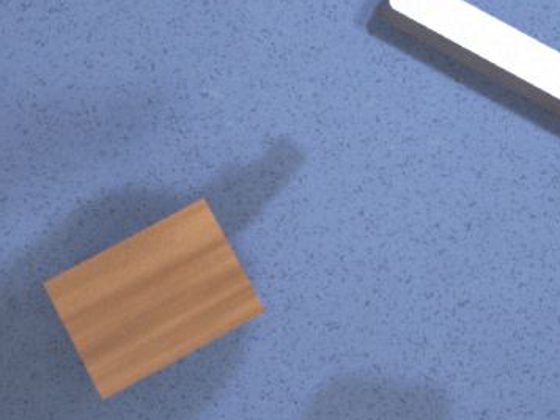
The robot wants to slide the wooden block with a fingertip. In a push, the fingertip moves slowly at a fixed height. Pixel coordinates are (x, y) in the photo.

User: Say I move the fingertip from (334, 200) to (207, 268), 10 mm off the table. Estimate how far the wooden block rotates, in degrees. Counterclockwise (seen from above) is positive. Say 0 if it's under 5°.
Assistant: 0
